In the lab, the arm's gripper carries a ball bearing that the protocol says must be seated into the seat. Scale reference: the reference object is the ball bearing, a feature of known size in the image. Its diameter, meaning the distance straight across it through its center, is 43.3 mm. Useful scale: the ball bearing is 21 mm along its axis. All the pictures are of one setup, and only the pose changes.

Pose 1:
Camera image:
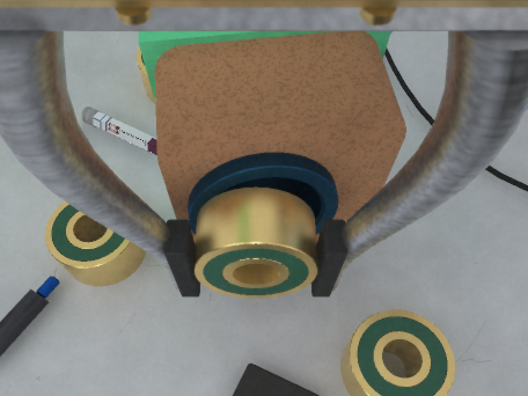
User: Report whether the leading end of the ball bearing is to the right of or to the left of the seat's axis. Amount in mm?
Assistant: 3.4 mm left
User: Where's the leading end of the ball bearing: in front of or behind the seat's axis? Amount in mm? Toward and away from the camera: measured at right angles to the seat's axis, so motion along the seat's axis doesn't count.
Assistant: 0.7 mm in front
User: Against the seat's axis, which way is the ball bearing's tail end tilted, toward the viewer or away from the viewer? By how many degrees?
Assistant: 1° toward
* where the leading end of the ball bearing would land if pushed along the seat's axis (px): [255, 218]
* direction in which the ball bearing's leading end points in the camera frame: [0.00, -0.92, 0.40]
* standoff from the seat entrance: 2.7 mm

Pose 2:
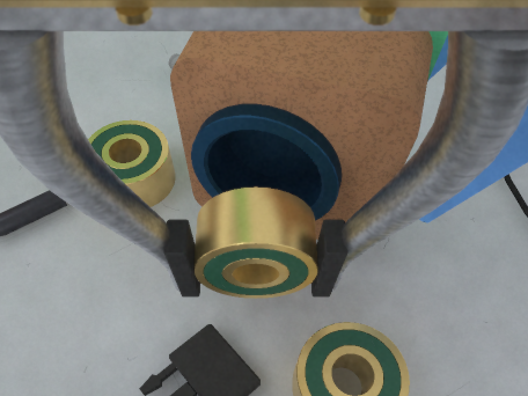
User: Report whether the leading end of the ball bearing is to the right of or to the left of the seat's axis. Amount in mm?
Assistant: 3.1 mm right
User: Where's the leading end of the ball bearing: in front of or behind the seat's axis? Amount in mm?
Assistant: 7.1 mm behind
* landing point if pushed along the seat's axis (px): [266, 194]
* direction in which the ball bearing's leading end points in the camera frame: [0.00, -0.92, 0.40]
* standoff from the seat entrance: 14.5 mm

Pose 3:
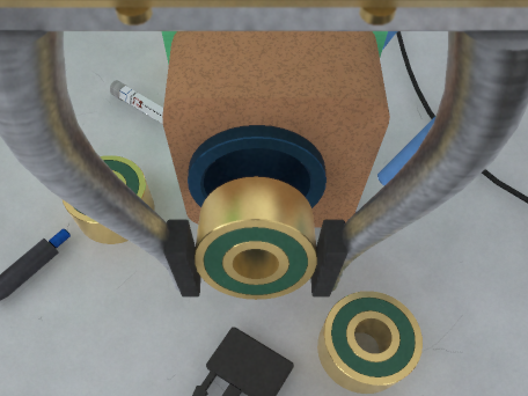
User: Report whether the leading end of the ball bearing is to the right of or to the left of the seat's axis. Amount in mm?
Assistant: 0.2 mm left
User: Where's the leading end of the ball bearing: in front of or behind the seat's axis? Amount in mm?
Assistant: 3.3 mm in front
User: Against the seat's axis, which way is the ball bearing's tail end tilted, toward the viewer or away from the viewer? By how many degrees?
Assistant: 12° toward
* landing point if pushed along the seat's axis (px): [256, 183]
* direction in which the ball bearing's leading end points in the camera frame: [0.01, -0.81, 0.59]
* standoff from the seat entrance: 18.7 mm

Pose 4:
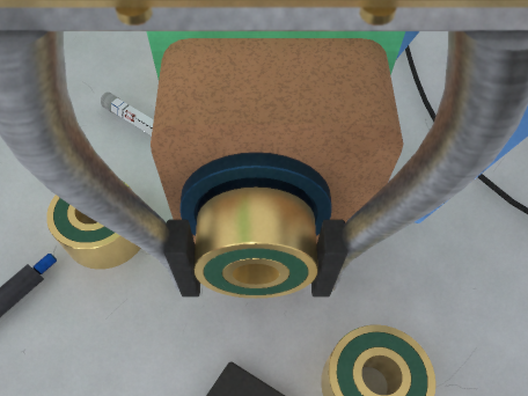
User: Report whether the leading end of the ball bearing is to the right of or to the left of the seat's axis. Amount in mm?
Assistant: 0.0 mm
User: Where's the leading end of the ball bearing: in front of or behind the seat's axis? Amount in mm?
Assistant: 0.0 mm
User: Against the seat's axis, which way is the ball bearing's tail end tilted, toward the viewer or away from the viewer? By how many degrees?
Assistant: 0°
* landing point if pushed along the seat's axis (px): [255, 217]
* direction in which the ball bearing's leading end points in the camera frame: [0.00, -0.92, 0.40]
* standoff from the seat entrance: 2.9 mm

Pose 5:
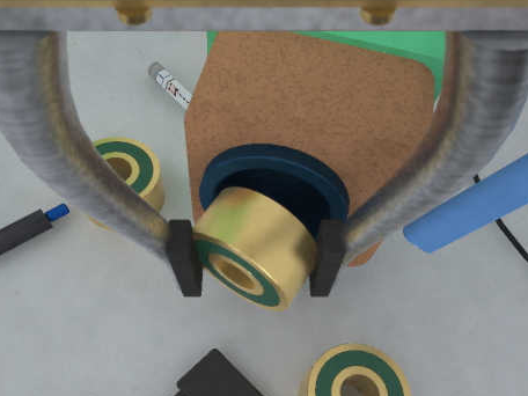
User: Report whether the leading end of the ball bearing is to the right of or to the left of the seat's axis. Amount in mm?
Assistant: 0.1 mm right
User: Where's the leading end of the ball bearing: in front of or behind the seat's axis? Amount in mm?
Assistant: 0.0 mm
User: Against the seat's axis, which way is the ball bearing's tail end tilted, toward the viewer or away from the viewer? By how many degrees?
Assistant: 6° away
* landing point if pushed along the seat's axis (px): [271, 212]
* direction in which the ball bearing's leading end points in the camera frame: [0.55, -0.79, 0.29]
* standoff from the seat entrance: 8.6 mm

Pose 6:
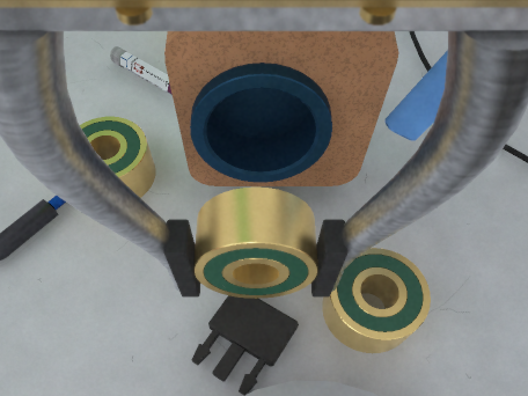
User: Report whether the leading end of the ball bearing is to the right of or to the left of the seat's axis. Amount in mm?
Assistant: 2.2 mm left
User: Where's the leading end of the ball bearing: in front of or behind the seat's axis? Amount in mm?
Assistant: 4.5 mm behind
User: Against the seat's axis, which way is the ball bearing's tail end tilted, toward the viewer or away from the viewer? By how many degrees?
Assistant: 0°
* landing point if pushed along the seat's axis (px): [255, 145]
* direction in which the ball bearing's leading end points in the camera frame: [0.00, -0.91, 0.41]
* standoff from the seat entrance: 38.0 mm
